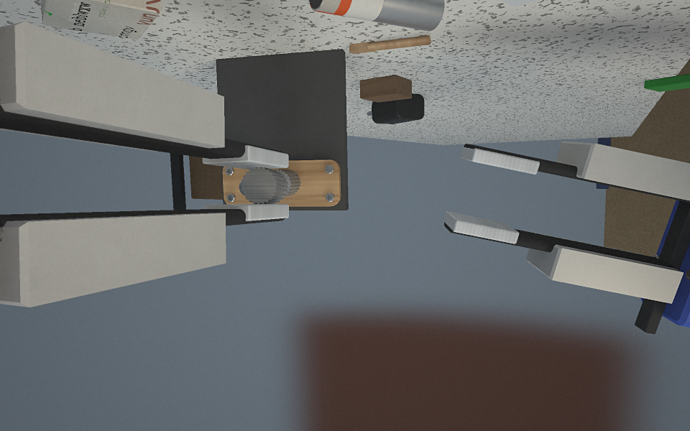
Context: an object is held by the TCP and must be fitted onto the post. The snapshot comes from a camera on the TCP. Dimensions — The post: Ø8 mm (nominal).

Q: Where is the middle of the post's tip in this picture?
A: (246, 187)
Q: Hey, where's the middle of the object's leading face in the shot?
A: (271, 187)
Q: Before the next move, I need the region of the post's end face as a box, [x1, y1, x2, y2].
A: [239, 180, 252, 194]
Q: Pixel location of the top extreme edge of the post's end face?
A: (245, 180)
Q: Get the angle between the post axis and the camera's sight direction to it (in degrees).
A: 26°
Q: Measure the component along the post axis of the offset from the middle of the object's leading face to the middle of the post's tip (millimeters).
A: 1 mm
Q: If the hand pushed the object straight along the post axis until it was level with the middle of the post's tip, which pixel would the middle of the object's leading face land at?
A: (272, 186)
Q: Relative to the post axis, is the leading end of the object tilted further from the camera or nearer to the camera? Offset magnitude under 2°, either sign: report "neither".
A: Further
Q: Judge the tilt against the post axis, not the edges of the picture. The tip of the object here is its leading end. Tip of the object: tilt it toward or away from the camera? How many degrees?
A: Toward, 5°
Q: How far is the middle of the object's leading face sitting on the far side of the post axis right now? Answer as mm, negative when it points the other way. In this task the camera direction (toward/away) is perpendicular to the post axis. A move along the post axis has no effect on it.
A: -13
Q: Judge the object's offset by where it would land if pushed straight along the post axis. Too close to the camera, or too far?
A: Too close.
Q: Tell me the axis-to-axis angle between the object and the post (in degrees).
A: 7°
